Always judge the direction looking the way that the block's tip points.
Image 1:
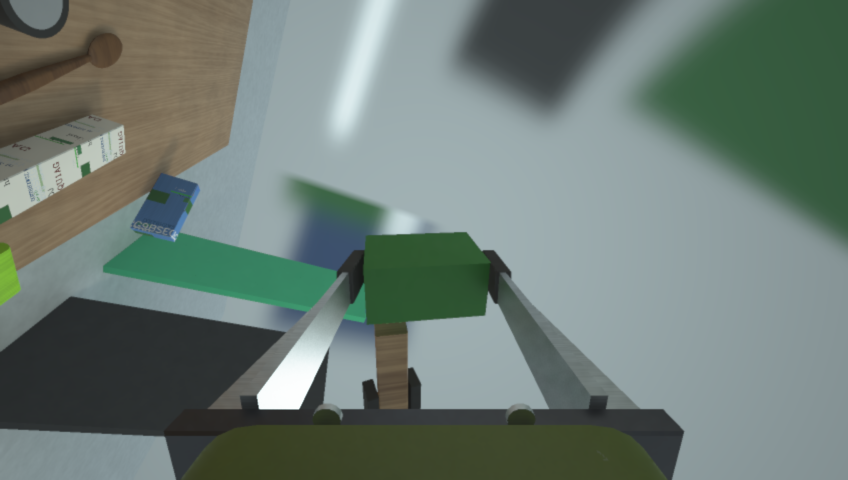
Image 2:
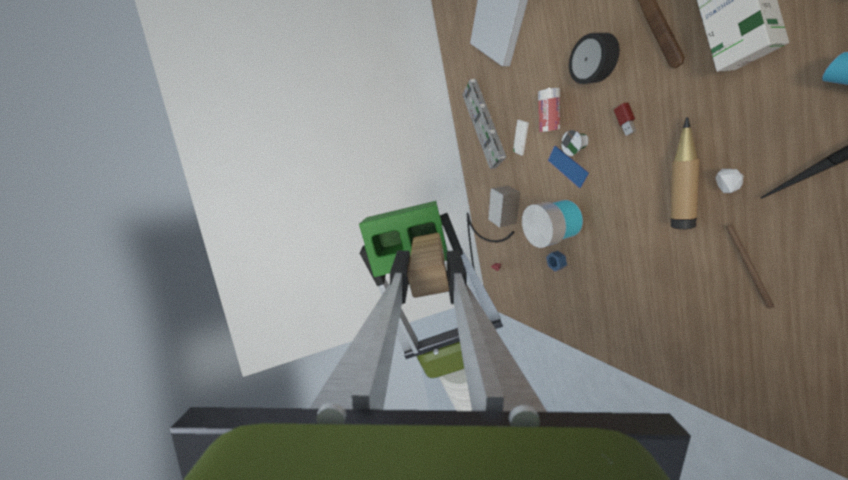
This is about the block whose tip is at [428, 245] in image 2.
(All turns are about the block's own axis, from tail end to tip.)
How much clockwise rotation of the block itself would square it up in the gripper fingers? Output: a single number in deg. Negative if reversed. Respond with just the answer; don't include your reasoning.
12
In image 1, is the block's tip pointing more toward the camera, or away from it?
toward
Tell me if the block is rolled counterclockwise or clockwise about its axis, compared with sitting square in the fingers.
counterclockwise
